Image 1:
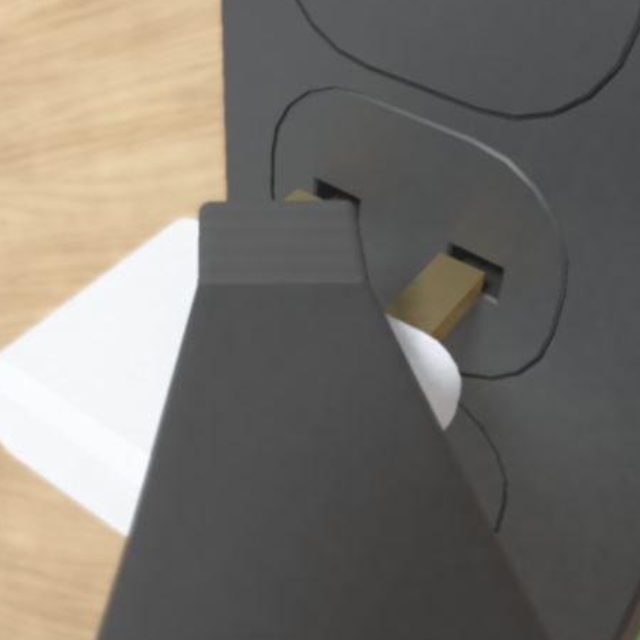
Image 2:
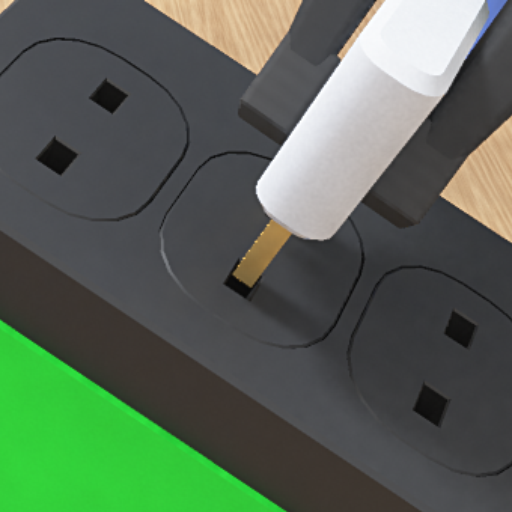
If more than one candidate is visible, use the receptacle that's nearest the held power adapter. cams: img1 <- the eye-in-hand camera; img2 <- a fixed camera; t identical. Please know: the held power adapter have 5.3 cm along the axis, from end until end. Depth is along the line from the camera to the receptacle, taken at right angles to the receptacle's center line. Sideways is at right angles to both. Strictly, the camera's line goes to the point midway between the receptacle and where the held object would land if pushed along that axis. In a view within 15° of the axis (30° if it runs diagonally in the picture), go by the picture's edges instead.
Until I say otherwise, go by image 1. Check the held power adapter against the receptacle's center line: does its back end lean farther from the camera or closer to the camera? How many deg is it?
3.0° closer
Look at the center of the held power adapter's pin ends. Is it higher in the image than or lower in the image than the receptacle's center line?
higher
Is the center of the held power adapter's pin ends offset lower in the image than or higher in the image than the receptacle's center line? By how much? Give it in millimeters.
1.1 mm higher
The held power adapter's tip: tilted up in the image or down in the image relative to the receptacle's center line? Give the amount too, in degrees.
4.5° up
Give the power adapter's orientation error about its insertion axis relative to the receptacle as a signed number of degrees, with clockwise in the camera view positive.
2.2°
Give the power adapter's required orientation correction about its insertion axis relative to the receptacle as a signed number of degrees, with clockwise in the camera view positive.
-2.2°
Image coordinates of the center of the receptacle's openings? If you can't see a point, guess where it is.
[401, 237]
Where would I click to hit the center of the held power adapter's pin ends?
[386, 238]
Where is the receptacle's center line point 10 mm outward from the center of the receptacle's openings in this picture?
[354, 273]
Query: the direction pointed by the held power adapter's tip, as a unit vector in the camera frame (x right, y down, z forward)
[0.62, -0.53, 0.57]
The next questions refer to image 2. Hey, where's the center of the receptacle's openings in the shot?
[265, 244]
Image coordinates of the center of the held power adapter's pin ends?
[266, 243]
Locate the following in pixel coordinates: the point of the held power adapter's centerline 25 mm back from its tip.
[339, 145]
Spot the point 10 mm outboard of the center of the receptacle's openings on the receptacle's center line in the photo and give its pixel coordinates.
[291, 210]
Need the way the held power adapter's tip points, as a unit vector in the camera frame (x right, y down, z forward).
[-0.38, 0.60, 0.71]
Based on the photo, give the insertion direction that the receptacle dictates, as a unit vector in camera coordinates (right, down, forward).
[-0.34, 0.54, 0.77]
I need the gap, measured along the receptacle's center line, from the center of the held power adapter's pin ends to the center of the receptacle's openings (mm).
1.4
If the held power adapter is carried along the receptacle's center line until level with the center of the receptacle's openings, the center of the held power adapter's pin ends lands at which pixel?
[263, 248]
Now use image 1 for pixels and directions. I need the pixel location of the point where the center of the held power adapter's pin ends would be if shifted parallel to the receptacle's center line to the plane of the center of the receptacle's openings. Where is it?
[393, 233]
